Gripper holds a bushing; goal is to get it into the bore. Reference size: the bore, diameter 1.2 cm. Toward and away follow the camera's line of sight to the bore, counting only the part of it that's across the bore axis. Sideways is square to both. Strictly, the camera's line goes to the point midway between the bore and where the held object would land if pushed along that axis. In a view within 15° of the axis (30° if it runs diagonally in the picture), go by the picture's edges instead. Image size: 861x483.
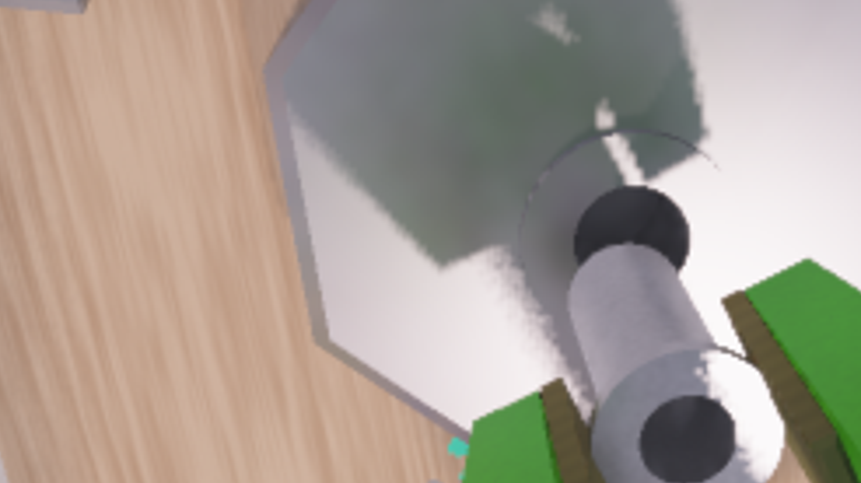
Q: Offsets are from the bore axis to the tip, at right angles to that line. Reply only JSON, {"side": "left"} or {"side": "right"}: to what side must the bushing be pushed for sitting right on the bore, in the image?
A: {"side": "right"}
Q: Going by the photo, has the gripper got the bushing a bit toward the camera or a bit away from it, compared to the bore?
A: A bit away from the camera, 1.7 mm.
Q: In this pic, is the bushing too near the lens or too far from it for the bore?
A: Too far
